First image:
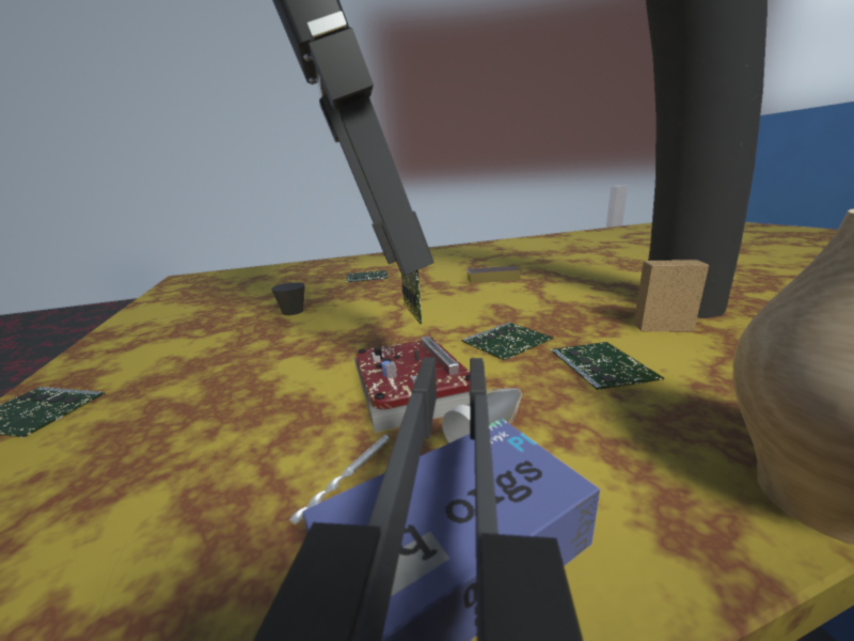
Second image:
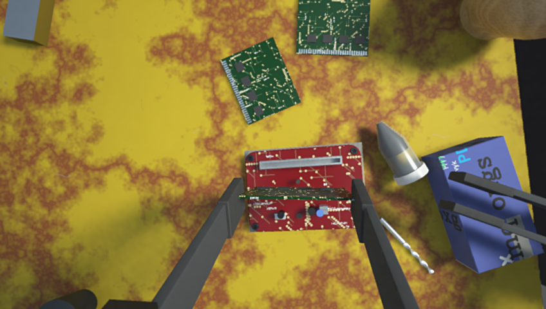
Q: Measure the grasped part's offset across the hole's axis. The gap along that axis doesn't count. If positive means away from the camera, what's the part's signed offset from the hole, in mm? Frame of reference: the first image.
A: -3.8 mm
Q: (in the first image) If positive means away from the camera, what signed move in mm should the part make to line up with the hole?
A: +3.8 mm
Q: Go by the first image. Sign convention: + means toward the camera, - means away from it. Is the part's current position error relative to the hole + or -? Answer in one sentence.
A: The error is +.
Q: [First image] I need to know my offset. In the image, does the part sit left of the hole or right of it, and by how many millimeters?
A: Left of it, 16.6 mm
